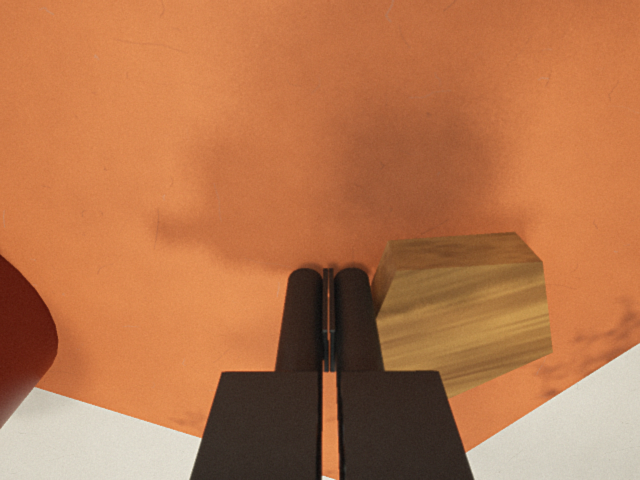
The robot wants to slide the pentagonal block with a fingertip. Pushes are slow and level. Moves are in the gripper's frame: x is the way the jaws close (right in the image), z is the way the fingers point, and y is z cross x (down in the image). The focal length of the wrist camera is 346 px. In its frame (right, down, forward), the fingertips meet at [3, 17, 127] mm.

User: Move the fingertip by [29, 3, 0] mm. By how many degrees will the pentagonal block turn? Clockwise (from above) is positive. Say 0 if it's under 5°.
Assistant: 11
